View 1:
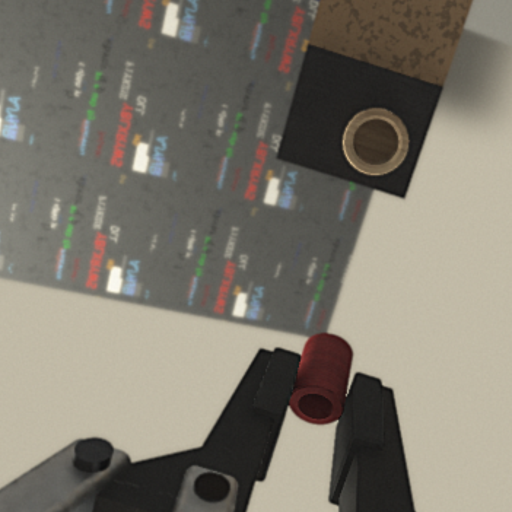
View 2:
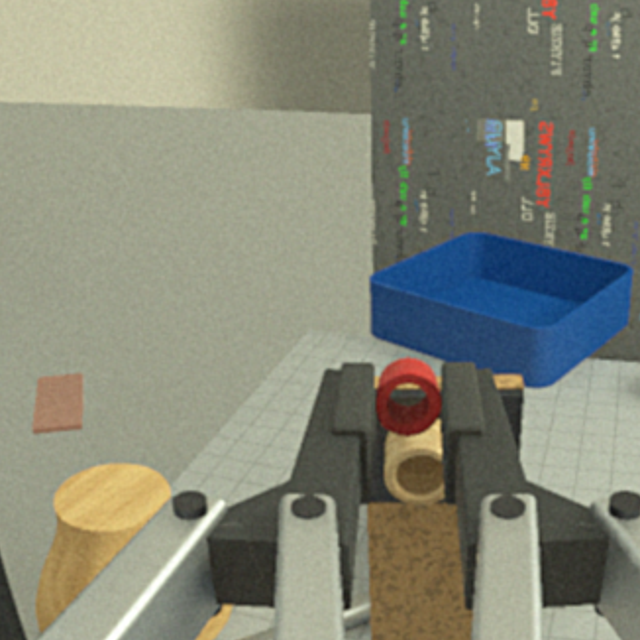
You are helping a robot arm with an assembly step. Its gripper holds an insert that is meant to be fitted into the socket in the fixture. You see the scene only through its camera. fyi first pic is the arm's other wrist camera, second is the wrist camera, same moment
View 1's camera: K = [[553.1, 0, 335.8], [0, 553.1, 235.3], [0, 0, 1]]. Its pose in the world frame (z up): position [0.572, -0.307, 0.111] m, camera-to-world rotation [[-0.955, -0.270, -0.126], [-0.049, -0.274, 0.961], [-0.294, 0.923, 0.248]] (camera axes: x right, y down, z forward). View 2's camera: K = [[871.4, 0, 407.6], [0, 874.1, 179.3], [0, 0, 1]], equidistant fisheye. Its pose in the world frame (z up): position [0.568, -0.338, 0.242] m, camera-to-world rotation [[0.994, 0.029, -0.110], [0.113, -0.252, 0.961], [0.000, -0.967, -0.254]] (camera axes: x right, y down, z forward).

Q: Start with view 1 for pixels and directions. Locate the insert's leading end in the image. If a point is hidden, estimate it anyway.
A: (328, 352)
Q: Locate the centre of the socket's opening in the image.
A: (375, 142)
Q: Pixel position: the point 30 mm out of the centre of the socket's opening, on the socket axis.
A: (377, 153)
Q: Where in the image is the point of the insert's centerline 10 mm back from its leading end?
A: (320, 385)
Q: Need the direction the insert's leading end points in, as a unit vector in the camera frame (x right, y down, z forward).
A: [0.15, -0.51, 0.85]
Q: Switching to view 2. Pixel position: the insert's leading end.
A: (407, 387)
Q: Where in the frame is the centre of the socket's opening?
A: (420, 477)
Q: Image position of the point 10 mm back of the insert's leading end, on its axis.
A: (408, 398)
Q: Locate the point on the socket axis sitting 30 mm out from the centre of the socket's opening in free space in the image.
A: (422, 554)
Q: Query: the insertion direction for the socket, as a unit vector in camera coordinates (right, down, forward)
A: [0.00, -0.25, 0.97]
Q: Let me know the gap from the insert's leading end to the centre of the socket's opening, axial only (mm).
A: 35.6 mm
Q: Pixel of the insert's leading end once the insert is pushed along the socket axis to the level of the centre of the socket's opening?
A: (407, 311)
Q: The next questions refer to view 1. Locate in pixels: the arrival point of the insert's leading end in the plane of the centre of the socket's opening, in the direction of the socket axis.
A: (337, 296)
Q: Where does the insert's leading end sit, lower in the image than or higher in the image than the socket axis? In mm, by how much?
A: lower, 43.3 mm
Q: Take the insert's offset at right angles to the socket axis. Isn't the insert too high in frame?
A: No
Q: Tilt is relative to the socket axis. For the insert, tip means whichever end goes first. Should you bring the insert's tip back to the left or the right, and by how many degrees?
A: The left, 5°
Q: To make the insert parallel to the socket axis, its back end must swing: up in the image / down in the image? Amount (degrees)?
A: up, 17°
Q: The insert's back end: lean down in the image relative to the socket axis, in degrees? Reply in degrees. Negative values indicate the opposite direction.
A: 17
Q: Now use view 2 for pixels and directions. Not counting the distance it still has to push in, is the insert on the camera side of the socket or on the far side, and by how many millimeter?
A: On the camera side, 44.4 mm.
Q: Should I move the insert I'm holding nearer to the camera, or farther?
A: I should move it farther.
